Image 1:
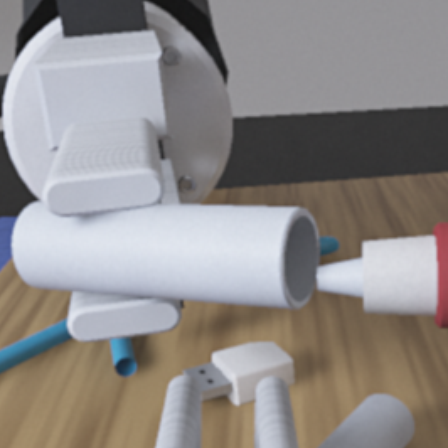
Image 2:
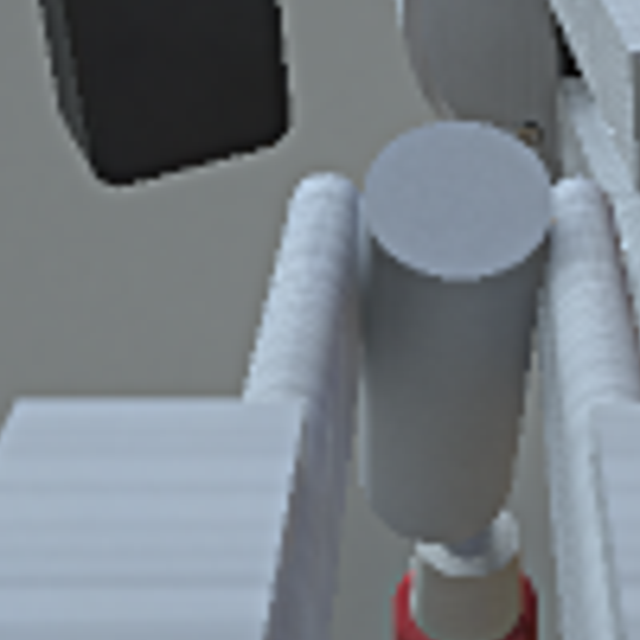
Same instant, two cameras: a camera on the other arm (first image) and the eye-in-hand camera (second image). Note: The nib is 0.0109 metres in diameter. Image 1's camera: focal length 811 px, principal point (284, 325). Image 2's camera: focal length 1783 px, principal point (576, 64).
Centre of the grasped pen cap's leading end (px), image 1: (301, 258)
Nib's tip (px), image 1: (318, 278)
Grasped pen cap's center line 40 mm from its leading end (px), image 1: (68, 246)
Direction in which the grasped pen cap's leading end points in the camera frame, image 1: [0.91, 0.08, -0.40]
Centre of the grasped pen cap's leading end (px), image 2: (437, 474)
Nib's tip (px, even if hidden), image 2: (469, 489)
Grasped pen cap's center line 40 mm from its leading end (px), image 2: (456, 234)
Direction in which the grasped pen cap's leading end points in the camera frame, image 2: [-0.09, 0.63, 0.77]
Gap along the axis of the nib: 2 mm
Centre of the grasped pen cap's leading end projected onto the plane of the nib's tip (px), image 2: (437, 490)
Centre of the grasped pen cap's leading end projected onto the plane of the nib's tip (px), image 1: (317, 258)

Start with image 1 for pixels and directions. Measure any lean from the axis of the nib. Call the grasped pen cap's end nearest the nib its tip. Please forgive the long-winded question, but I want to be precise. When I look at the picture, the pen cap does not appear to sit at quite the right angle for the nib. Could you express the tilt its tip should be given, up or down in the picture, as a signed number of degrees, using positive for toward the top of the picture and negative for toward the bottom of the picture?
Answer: +4°

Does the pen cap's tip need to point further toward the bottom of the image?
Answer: No

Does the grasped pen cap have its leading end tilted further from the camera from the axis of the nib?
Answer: No

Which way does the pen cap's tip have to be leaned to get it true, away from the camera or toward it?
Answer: Away

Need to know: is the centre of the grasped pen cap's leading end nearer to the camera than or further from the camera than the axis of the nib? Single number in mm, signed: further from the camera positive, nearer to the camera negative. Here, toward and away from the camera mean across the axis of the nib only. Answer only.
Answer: -1
